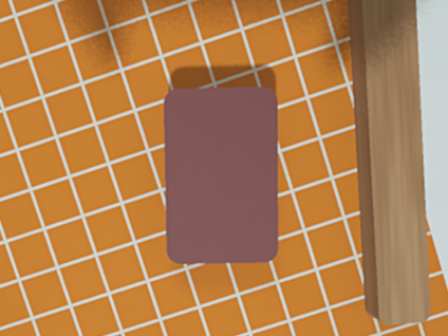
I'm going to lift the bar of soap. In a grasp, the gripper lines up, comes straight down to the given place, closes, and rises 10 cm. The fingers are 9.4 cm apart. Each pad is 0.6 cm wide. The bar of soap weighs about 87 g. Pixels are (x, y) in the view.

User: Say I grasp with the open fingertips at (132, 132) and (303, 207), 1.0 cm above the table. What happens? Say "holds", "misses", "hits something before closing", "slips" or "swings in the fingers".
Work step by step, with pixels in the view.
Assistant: Way in: clear.
The fingers overlap it by 1.5 cm from their tips.
Width at the pads: 6.1 cm
Once gripped, the pads press on it about 25° from head-on.
Weight: about 87 g
Center of mass: (219, 177), 0.4 cm horizontally from the middle of where it's gripped
The pads can hold that.
Answer: holds
